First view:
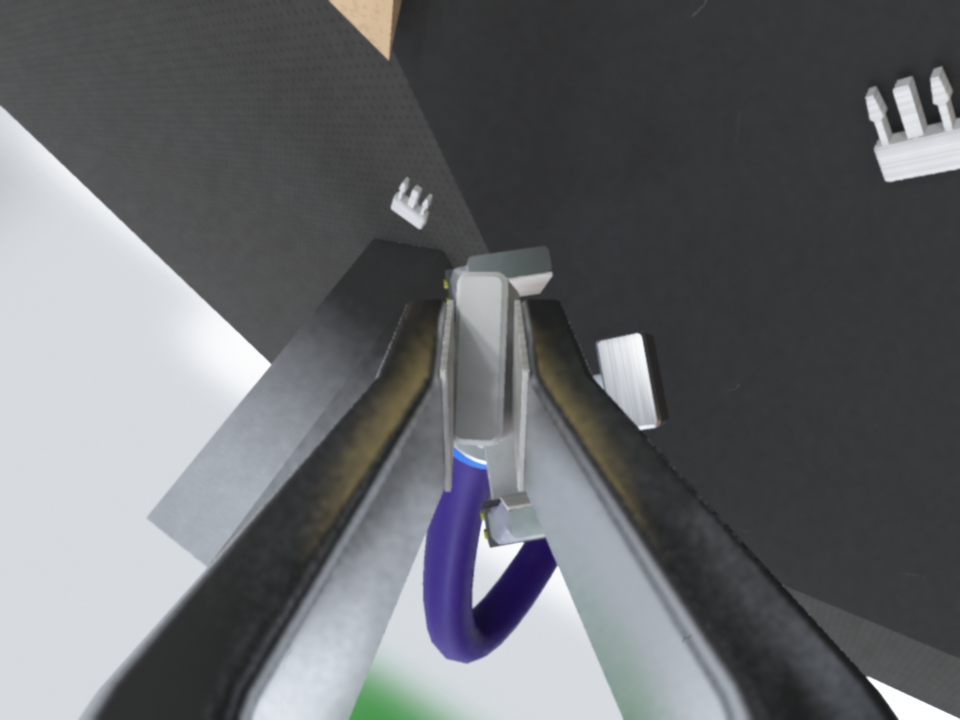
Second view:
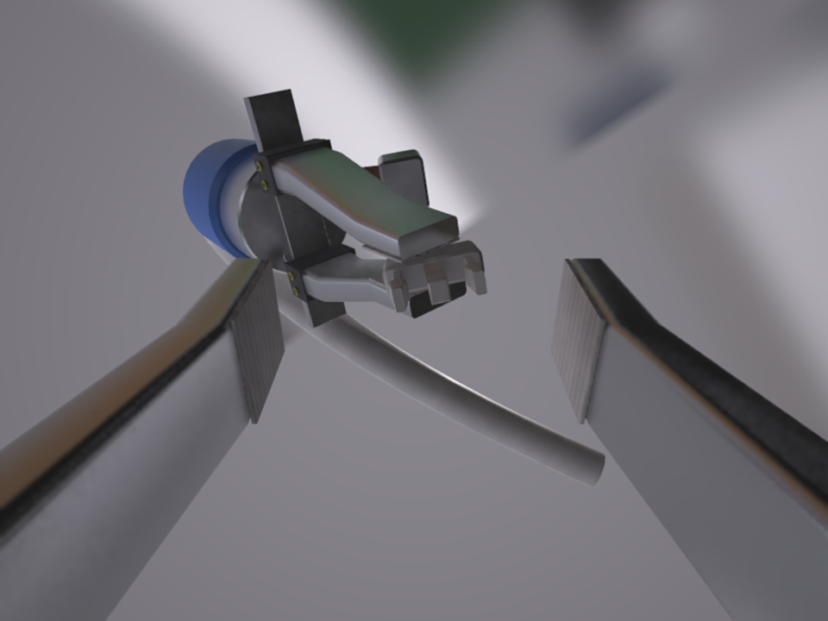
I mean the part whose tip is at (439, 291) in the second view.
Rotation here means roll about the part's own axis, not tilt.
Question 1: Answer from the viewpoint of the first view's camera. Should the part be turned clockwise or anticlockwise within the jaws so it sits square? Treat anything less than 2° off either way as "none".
anticlockwise
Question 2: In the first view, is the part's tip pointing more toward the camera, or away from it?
away
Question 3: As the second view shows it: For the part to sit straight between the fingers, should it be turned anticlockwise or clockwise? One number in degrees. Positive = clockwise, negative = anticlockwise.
2
